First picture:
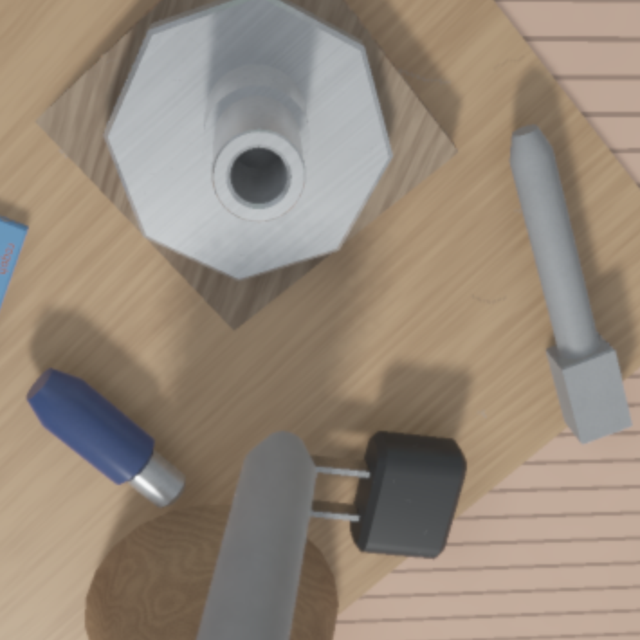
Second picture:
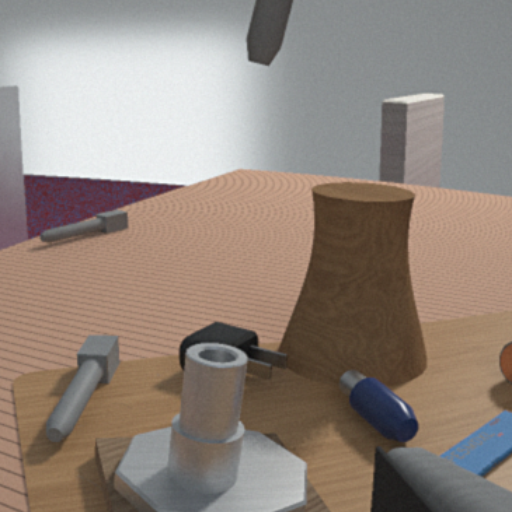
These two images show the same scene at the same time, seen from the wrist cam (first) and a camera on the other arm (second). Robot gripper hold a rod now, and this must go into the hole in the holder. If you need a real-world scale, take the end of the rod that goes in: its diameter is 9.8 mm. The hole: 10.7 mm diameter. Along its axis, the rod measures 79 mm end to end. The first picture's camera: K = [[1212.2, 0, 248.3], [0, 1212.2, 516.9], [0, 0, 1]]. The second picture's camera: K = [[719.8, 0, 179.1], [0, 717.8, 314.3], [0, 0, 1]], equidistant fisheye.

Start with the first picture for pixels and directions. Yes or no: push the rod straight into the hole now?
No. Tilt the rod's tail end 8° right, pivoting on its leading end. Move the rod 1.3 mm left and 10.6 mm closer to the camera. Then guide it straight in.
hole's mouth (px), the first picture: [258, 177]
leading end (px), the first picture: [284, 449]
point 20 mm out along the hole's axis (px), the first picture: [260, 215]
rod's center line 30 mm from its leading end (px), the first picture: [254, 585]
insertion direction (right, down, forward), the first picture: [-0.01, -0.56, 0.83]
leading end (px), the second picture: [258, 63]
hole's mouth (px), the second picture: [217, 354]
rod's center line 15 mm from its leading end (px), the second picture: [271, 11]
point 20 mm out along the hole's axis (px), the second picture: [225, 286]
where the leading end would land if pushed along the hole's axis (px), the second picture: [226, 342]
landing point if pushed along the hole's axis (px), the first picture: [269, 231]
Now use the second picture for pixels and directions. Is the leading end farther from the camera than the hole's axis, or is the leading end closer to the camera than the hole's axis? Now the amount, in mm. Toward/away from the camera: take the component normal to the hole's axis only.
farther, 10.5 mm
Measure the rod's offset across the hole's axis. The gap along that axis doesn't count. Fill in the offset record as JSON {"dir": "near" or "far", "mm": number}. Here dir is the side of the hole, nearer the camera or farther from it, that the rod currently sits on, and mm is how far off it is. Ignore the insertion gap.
{"dir": "far", "mm": 10.5}
